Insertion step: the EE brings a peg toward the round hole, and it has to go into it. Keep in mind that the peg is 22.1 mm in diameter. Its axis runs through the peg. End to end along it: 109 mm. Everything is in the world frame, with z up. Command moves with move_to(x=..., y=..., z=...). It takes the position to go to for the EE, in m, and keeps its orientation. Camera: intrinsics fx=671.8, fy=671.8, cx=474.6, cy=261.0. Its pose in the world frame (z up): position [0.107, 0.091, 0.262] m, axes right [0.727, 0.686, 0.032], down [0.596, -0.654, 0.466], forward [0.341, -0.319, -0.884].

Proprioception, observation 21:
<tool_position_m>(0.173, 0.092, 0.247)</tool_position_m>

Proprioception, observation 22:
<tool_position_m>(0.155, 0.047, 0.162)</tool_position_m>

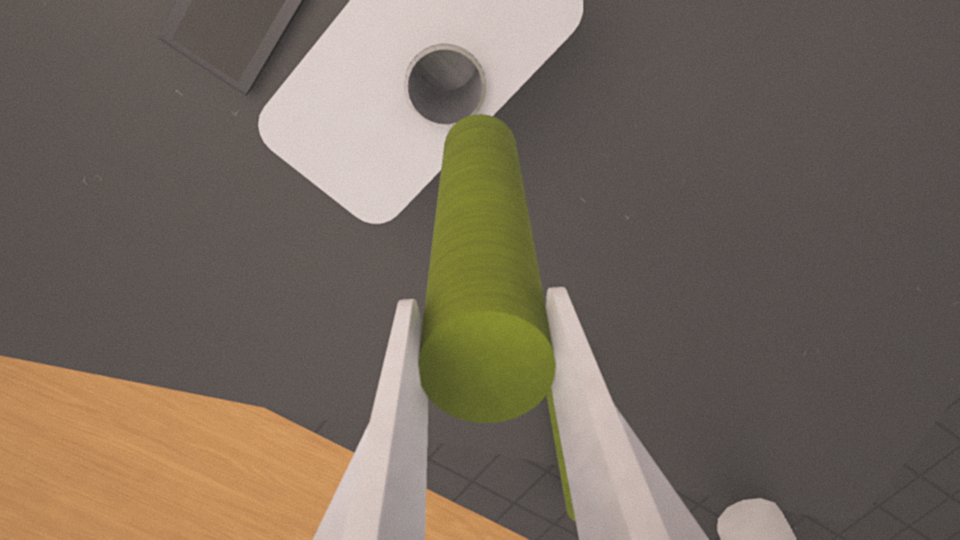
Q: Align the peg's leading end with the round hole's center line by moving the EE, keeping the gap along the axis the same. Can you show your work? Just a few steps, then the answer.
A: Now at (0.155, 0.047, 0.162)
Move by (-0.016, 0.001, 0.000)
x: 0.155 - 0.016 = 0.139
y: 0.047 + 0.001 = 0.048
z: 0.162 + 0.000 = 0.162
Answer: move_to(x=0.139, y=0.048, z=0.162)

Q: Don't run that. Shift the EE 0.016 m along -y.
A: move_to(x=0.155, y=0.031, z=0.162)

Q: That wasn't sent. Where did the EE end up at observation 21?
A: (0.173, 0.092, 0.247)
